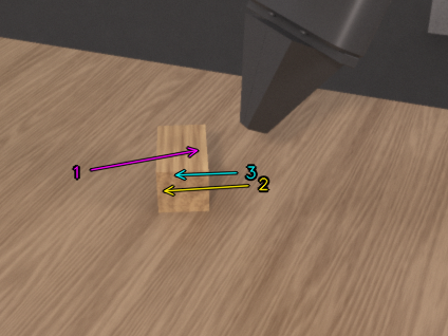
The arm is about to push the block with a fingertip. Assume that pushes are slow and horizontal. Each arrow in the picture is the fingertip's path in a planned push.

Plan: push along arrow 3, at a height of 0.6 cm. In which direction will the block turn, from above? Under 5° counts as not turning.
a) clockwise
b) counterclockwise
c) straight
b
